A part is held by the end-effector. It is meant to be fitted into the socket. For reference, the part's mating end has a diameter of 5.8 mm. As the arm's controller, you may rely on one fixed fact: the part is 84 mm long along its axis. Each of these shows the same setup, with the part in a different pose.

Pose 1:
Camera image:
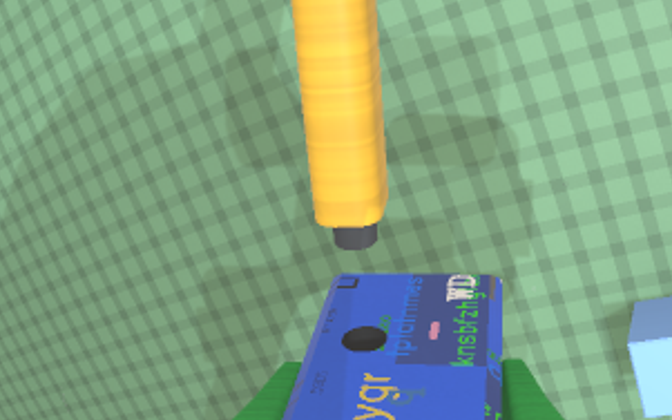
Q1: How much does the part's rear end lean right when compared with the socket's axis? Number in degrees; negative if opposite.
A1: 0

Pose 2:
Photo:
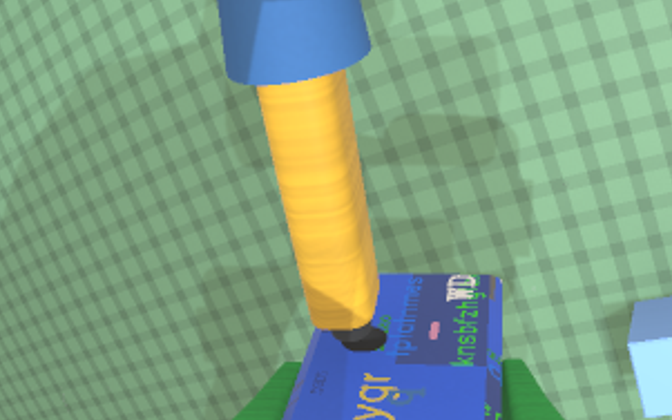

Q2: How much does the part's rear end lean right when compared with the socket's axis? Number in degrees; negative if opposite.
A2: -4

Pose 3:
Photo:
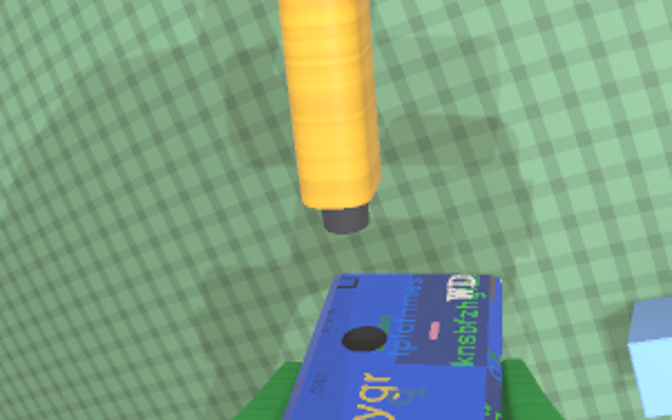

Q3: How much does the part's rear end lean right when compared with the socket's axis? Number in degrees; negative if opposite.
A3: 0
